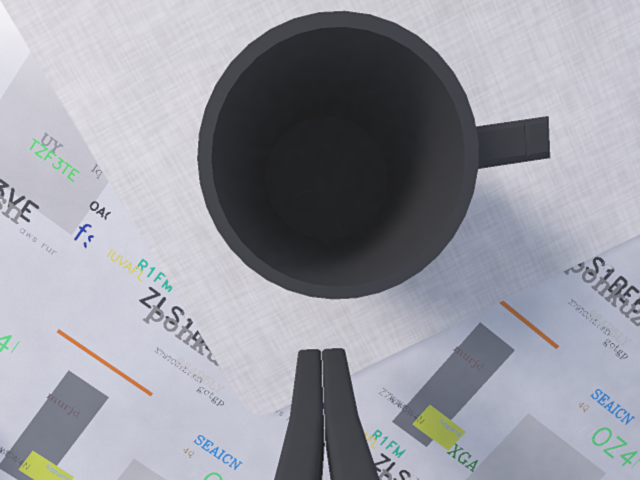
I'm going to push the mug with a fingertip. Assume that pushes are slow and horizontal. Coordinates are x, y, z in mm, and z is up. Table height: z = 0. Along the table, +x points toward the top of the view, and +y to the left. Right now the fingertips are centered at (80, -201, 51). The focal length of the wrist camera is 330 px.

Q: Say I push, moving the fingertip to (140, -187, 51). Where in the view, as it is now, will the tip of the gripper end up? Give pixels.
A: (286, 222)

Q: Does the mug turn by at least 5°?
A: Yes
